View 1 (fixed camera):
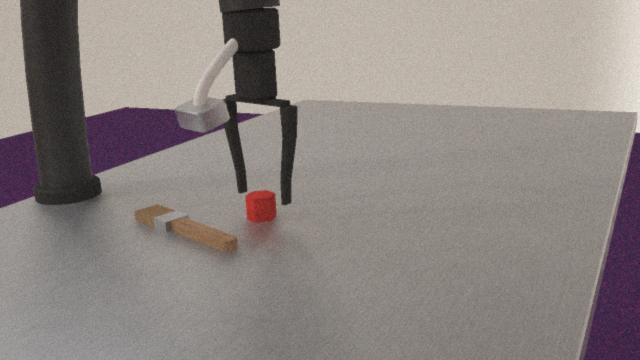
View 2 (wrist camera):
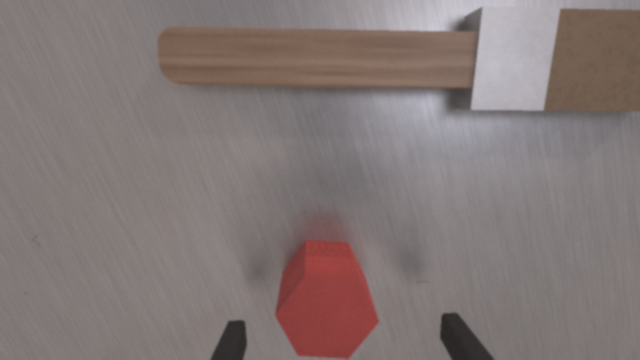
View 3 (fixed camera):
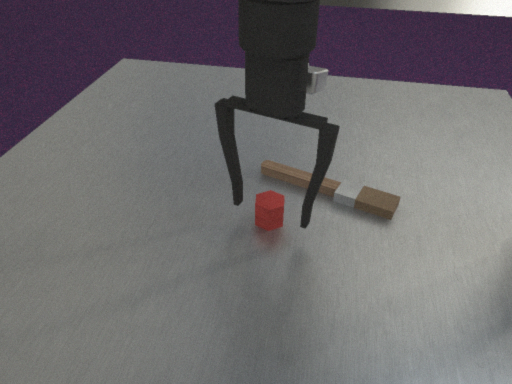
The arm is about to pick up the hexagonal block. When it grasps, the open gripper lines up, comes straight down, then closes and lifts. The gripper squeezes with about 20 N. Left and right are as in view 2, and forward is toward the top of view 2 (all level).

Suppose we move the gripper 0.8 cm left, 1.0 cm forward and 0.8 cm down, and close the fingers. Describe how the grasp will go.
It's held firmly, and lifts cleanly.

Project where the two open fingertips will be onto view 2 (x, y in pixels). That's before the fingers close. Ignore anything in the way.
(228, 298) and (415, 292)

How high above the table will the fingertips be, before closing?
1.3 cm

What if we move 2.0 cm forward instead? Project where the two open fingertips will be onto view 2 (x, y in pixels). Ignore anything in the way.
(243, 286) and (444, 279)
